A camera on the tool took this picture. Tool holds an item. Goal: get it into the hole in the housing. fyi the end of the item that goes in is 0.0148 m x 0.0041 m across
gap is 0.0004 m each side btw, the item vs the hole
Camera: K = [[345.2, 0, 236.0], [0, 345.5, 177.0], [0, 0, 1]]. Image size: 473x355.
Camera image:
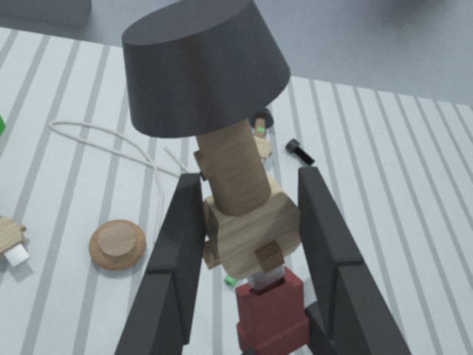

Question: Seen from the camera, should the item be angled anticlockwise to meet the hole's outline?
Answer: Yes
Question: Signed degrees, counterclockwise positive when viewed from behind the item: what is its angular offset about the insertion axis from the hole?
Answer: -7
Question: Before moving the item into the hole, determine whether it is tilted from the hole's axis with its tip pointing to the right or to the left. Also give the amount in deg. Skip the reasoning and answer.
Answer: right, 7°
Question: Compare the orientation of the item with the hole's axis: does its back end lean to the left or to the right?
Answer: left
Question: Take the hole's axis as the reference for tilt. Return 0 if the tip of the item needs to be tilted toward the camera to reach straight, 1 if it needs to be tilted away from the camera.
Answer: 0
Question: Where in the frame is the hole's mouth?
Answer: [269, 285]
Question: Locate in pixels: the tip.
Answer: [268, 279]
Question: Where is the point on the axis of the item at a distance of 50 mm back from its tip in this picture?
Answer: [239, 184]
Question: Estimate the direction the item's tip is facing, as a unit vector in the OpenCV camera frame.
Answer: [0.23, 0.72, 0.66]
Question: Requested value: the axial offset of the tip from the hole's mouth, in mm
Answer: 3.1 mm
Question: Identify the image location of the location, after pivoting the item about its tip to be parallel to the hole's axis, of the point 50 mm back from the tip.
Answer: [258, 153]
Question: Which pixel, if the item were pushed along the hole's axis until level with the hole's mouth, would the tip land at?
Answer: [269, 285]
